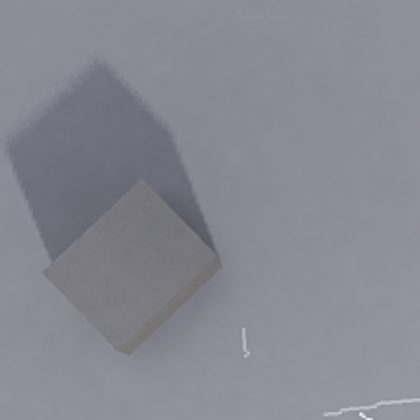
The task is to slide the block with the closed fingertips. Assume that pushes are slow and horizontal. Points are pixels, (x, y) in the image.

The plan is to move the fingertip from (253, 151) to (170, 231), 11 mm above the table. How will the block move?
It slides along with almost no turn.
